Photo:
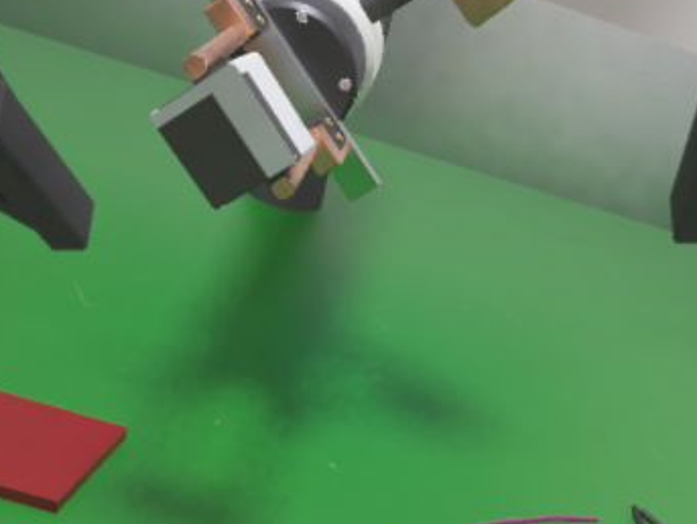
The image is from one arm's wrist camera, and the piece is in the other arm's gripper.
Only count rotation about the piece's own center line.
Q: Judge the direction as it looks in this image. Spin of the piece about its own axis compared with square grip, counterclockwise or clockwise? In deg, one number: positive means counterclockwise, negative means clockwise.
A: 0

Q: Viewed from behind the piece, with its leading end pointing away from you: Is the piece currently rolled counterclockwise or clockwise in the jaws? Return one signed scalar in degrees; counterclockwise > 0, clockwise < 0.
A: 0
